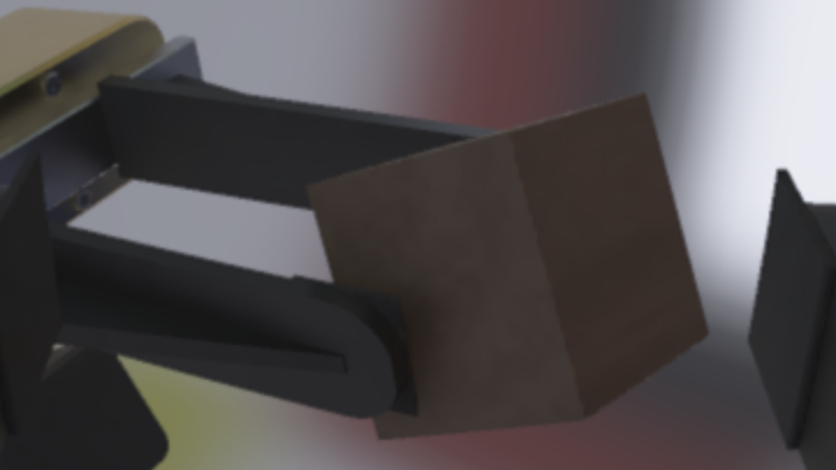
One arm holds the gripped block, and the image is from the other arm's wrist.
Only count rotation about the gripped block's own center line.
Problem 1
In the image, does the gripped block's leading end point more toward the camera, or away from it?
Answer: Toward

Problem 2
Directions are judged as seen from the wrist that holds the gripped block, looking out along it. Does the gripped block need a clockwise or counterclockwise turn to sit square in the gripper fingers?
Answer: Clockwise
